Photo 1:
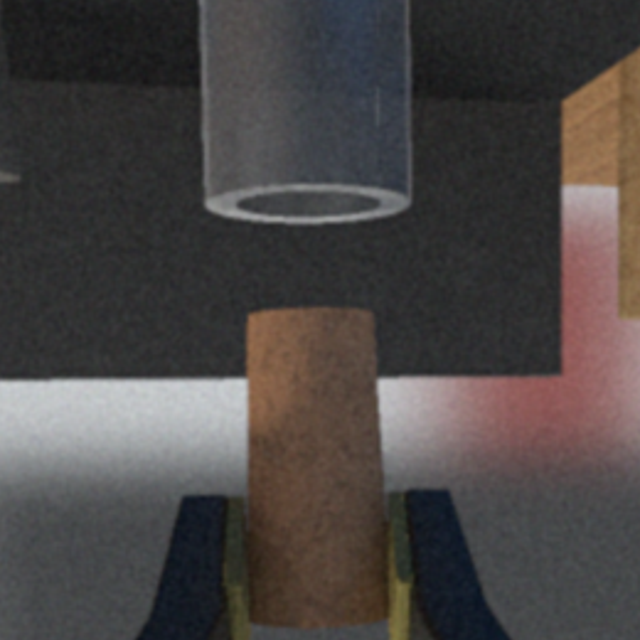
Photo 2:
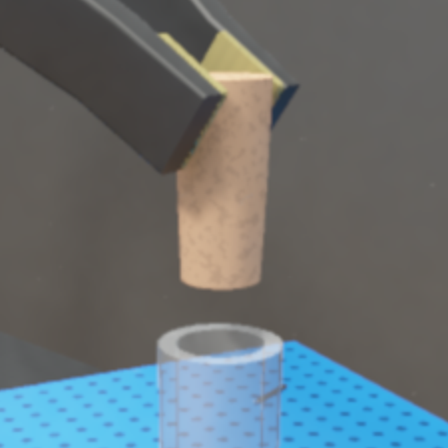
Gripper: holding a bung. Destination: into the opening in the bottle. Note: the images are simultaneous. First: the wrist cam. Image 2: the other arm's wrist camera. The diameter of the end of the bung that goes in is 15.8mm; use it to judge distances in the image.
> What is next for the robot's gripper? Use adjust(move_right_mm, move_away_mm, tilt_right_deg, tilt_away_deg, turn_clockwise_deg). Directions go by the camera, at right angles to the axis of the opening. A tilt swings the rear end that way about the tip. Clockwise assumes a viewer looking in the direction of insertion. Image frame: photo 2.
adjust(0.0, 0.0, 0, -1, 0)
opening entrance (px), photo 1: x=308, y=204
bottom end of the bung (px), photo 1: x=310, y=314
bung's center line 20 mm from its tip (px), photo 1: x=315, y=488
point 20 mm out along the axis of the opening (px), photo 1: x=312, y=382
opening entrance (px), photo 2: x=220, y=342
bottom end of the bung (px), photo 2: x=220, y=278
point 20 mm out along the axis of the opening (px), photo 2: x=221, y=236
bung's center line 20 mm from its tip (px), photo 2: x=222, y=166
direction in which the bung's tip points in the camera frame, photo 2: [0.00, 0.92, 0.38]
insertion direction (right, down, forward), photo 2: [0.00, 0.92, 0.39]
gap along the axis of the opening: 12.3 mm
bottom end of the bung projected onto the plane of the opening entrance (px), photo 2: x=220, y=342
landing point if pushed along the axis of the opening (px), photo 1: x=308, y=204
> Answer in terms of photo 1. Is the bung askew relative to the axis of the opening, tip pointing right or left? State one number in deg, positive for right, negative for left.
-0.6
